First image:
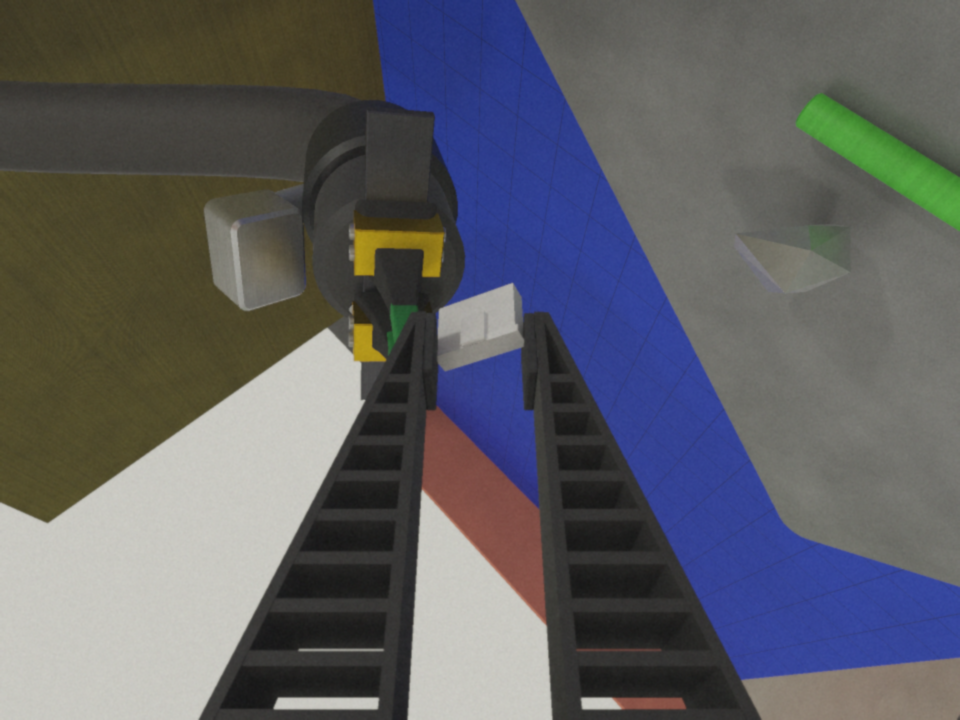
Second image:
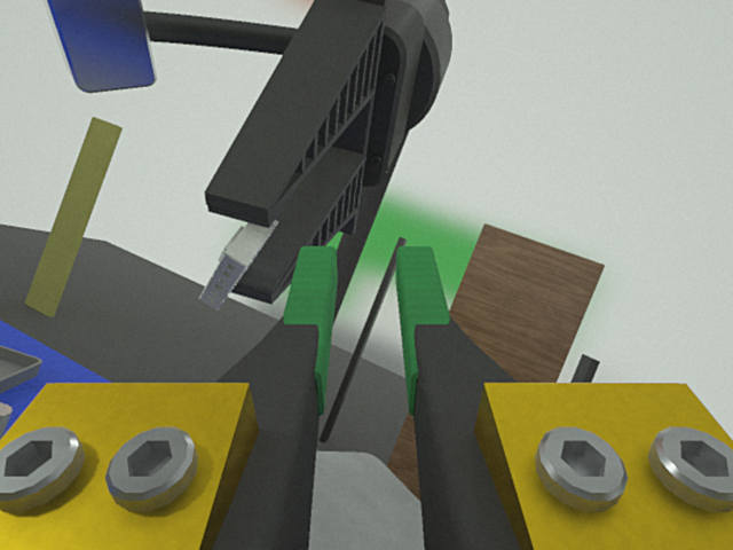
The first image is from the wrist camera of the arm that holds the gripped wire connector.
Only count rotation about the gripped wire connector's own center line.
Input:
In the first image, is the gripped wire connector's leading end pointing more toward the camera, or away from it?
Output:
away
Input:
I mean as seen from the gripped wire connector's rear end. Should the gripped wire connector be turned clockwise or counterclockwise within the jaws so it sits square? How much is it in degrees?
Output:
clockwise, 26°
